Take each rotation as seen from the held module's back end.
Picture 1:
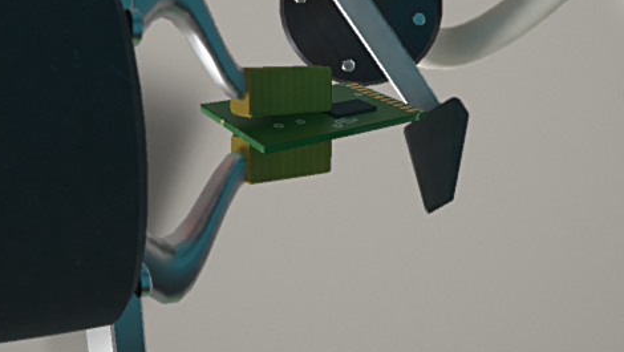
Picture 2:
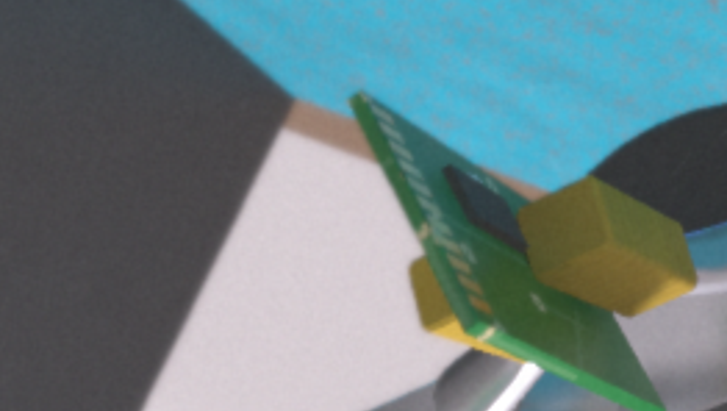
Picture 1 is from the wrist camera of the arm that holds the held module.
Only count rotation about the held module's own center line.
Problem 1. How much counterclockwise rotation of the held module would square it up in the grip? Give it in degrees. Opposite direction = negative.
12.7
